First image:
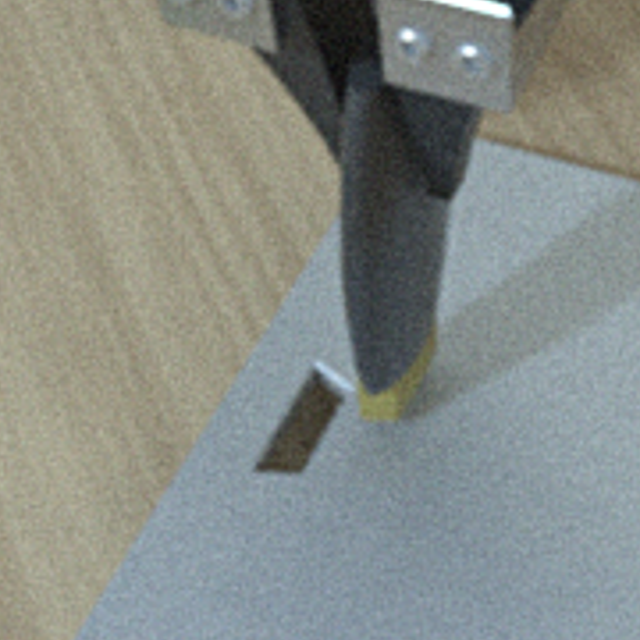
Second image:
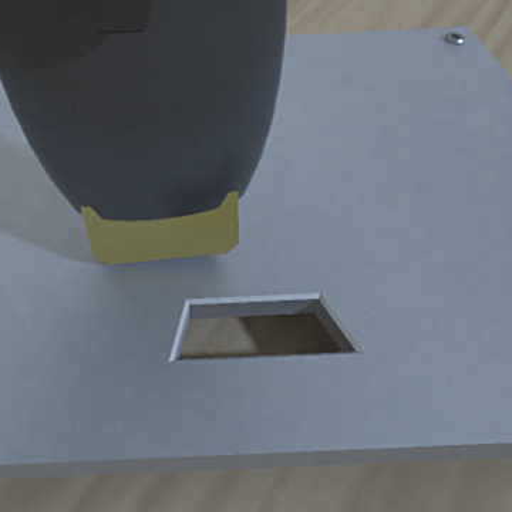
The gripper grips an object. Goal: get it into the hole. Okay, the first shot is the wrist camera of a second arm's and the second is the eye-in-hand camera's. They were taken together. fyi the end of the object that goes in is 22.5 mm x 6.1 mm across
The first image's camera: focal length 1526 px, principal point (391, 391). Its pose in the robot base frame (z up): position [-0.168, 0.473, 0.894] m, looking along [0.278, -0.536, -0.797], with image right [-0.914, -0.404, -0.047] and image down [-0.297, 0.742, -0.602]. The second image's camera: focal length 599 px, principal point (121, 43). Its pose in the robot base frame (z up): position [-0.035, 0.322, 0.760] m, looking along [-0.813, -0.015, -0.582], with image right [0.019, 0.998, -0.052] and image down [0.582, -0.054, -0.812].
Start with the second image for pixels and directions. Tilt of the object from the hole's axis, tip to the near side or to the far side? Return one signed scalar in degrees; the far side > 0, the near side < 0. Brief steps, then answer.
Tip at (165, 245)
30 mm back along its center line: (146, 106)
If it were straight, that would be at (163, 104)
The difference has a component of 2.0 px to the near side
At about 5.13 px/mm, that's 2.0 / 5.13 = 0.4 mm
Its upper end leans asin(0.4 / 30) = 1° that way, so its tip points to the far side
Answer: 1
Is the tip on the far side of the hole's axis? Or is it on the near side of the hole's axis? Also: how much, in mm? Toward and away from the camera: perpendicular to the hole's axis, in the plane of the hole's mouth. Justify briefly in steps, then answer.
The second image: tip at (165, 245), hole at (259, 325)
The first image: tip at (401, 387), hole at (305, 422)
Let g be the gap along the axis, d the offset away from the second image's camera, and s the offset to the right in the second image
s ≈ -14.7 mm
In the second image it looks 7.9 mm out along the axis: 0.5 g + 0.85 d + 0.13 s = 7.9
In the first image it looks 3.5 mm out along the axis: 0.59 g - 0.56 d - 0.58 s = 3.5
Solving: g = 1.6 mm, d = 10.6 mm
Answer: far side, 10.6 mm
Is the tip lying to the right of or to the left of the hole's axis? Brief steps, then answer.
Tip at (165, 245), hole at (259, 325)
Gap along the axis ≈ 1.4 mm
Pushed straight in, it lands at (165, 250)
Its miss has a component of 97.7 px left
Scale that way ≈ 6.64 px/mm
Offset = 97.7 / 6.64 = 14.7 mm
Answer: left
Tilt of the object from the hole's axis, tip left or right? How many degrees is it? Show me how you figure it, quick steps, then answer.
Tip at (165, 245)
30 mm back along its center line: (146, 106)
If it were straight, that would be at (163, 104)
The difference has a component of 16.8 px left
At about 7.56 px/mm, that's 16.8 / 7.56 = 2.2 mm
Its upper end leans asin(2.2 / 30) = 4° that way, so its tip points right
Answer: right, 4°
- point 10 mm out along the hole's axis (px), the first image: (300, 388)
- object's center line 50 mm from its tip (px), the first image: (398, 174)
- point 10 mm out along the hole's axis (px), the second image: (265, 285)
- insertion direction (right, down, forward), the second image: [0.05, 0.81, 0.58]
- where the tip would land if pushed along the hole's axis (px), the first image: (401, 392)
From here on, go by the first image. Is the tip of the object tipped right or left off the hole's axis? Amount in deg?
left, 2°
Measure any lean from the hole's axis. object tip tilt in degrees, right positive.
-2
